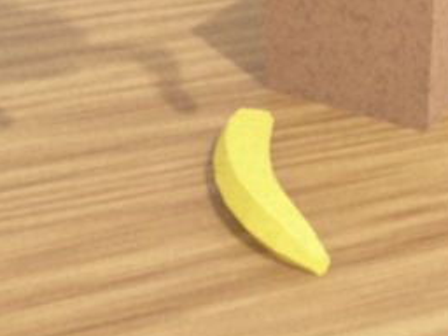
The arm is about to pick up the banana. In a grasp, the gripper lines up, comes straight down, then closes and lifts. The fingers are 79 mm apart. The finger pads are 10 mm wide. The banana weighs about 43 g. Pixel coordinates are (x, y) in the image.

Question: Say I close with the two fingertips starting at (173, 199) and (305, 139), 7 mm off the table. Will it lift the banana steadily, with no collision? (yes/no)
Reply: yes
